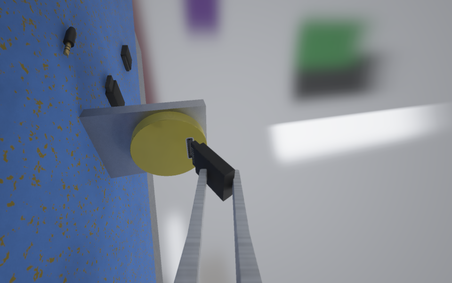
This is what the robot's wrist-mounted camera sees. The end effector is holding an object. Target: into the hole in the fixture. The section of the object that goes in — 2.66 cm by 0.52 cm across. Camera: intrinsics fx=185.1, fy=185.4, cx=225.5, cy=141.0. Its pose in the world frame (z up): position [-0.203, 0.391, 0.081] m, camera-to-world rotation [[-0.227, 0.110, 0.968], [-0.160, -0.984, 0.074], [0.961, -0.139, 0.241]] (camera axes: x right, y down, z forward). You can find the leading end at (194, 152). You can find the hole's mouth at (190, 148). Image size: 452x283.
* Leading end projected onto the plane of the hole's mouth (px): (189, 133)
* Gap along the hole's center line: 29.0 mm
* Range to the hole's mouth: 20.0 cm
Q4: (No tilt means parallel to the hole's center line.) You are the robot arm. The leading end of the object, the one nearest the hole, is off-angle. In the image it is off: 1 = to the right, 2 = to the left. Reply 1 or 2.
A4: 2
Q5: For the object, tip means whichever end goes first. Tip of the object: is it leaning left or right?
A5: Left.
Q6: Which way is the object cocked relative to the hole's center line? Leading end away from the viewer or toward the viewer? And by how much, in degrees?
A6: Toward, 2°
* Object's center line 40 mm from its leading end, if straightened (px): (202, 189)
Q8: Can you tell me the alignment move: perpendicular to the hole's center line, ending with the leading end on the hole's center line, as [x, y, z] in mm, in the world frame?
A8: [13.7, -13.9, -0.7]
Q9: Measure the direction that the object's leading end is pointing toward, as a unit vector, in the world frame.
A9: [0.64, 0.64, -0.42]
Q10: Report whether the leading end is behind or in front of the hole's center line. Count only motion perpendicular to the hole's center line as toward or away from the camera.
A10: In front
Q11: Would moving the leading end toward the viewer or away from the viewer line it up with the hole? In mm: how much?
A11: Away, 19.4 mm
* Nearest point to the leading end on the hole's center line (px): (194, 168)
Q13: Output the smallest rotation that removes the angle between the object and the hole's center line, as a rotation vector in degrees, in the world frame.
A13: [18, -18, 0]
